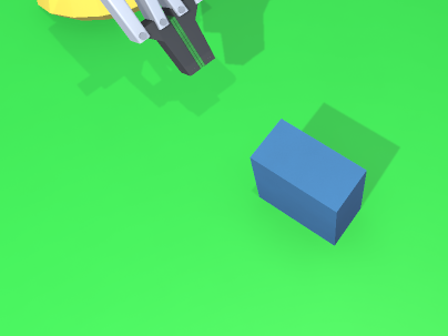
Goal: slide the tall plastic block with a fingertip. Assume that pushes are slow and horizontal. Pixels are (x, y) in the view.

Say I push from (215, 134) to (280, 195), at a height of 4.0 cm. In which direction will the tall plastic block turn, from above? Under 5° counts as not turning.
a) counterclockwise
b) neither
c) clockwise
a
